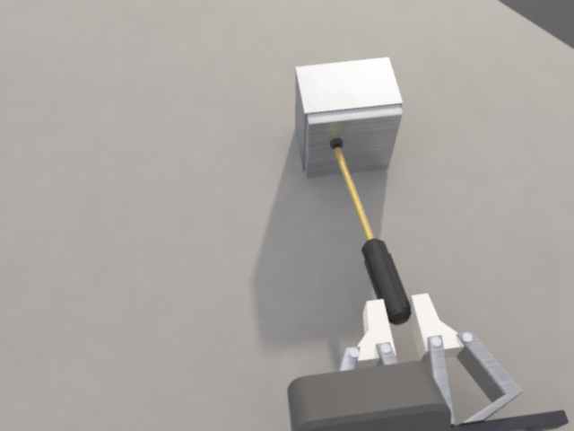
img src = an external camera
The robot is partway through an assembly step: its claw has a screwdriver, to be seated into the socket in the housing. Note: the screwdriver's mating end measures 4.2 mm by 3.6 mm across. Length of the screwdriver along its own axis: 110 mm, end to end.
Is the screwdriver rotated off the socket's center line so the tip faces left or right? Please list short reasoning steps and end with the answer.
Tip at x=337, y=149
50 mm back along its center line: x=363, y=220
If it were straight, that would be at x=353, y=221
The difference has a component of 10.2 px right
At about 1.84 px/mm, that's 10.2 / 1.84 = 5.5 mm
Its back end leans asin(5.5 / 50) = 6° that way, so its tip points left
So: Left
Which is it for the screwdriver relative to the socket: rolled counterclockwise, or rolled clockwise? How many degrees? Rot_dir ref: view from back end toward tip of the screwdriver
Unclear from this view: probably between 24° clockwise and 32° counterclockwise. A closer look or another angle would help.
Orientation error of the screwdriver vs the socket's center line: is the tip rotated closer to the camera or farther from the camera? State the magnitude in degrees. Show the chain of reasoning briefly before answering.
If it were straight, the screwdriver would be seen about 54° from end-on
It's seen about 57° from end-on
Its back end leans 57 - 54 = 3° farther from the camera, so its tip points closer to the camera
So: Closer, 3°
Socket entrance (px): x=336, y=145
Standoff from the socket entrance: 1.8 mm
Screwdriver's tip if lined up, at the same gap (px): x=337, y=148
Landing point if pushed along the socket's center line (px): x=336, y=146
